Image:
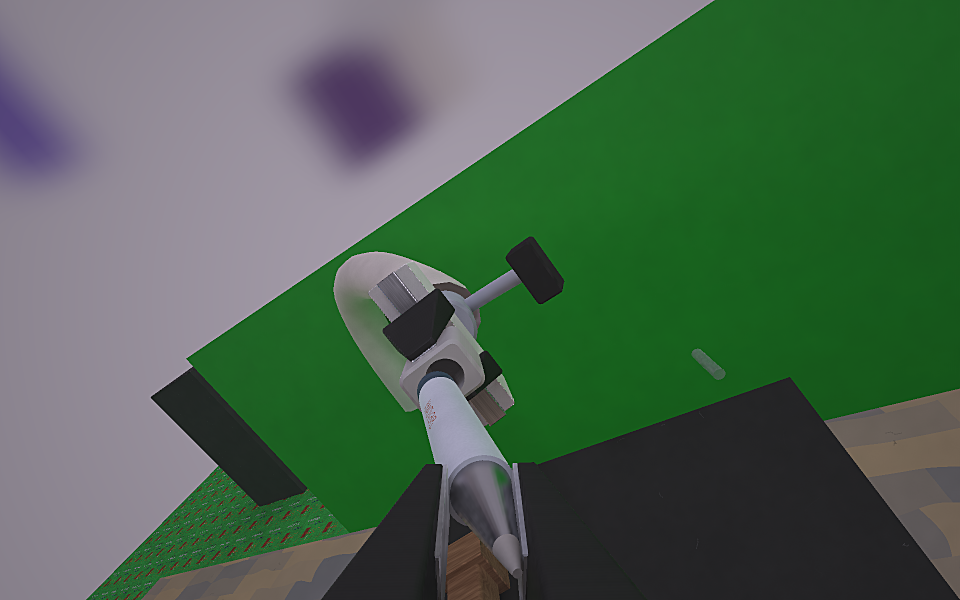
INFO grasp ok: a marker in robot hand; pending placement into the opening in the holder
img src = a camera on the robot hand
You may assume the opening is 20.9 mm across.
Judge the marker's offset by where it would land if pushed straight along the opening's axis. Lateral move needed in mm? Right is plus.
3.9 mm
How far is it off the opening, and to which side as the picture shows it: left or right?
3.9 mm to the left
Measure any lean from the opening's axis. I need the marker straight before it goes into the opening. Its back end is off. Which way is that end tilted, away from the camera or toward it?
Toward the camera.
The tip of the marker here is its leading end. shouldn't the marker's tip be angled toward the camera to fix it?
yes
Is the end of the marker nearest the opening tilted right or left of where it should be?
left
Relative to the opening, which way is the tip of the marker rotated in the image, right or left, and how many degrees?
Left, 8 degrees
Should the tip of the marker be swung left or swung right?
It should be swung right.
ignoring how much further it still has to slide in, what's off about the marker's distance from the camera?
it's too close
